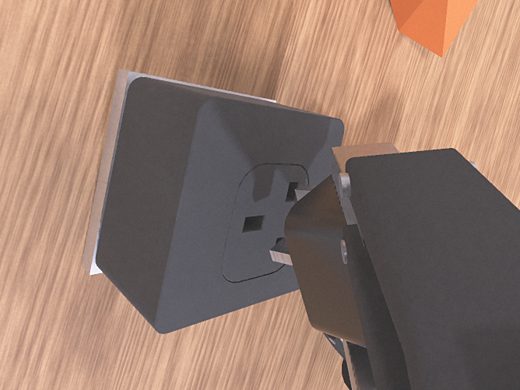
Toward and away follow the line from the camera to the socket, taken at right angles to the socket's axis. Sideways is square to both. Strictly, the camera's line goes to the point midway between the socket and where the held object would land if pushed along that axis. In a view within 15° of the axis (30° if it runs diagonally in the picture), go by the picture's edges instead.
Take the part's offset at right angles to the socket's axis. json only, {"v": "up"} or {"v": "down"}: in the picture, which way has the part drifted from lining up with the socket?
{"v": "down"}
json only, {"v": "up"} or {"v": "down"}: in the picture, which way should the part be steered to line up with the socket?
{"v": "up"}
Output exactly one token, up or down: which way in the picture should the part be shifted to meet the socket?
up
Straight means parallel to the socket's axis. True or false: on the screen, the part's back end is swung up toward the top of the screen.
True
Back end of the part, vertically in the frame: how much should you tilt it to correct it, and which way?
14°, down
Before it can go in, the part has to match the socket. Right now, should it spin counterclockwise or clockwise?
clockwise
